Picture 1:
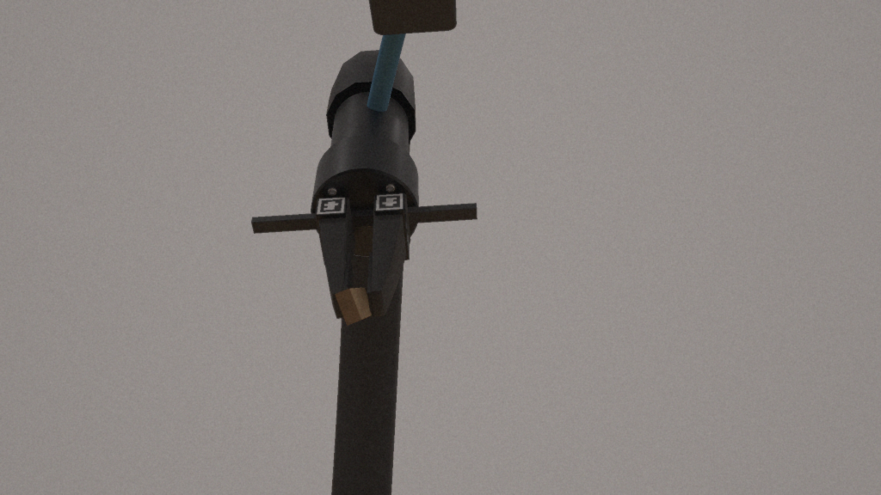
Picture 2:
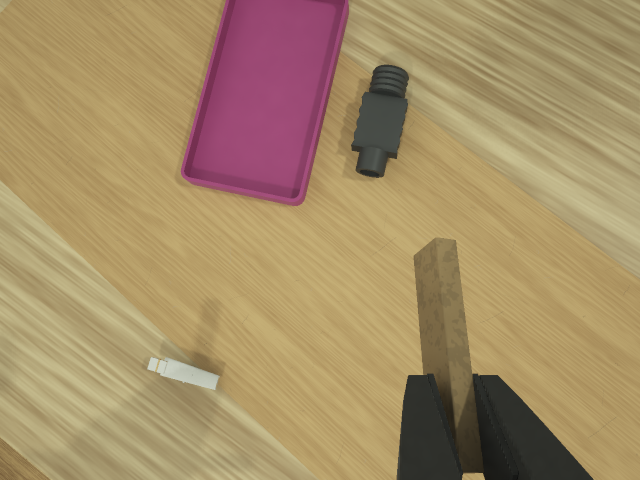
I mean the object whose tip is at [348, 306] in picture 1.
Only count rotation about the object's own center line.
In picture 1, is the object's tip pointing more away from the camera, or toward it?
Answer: toward
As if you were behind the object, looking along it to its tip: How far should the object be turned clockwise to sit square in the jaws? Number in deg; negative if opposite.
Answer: -18
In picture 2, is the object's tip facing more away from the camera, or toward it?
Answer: away
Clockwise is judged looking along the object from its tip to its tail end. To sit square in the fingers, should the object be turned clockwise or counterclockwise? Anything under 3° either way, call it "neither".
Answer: clockwise
